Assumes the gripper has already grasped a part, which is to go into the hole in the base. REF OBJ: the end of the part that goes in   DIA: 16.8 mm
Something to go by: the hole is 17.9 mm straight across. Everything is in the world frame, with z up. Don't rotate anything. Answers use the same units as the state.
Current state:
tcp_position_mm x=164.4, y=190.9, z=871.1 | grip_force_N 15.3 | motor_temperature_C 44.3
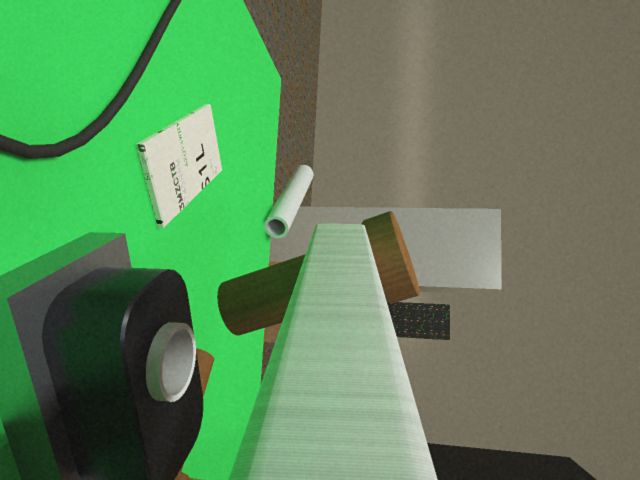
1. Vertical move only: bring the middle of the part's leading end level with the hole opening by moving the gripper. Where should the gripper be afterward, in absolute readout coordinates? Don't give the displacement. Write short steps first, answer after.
Now at x=164.4, y=190.9, z=871.1
Move by x=0.0, y=0.0, z=-10.8
x: 164.4 + 0.0 = 164.4
y: 190.9 + 0.0 = 190.9
z: 871.1 - 10.8 = 860.3
=> x=164.4, y=190.9, z=860.3
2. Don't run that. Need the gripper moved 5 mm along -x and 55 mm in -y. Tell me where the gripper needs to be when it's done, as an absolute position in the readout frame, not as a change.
x=159.4, y=135.9, z=871.1
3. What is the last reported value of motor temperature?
44.3 C
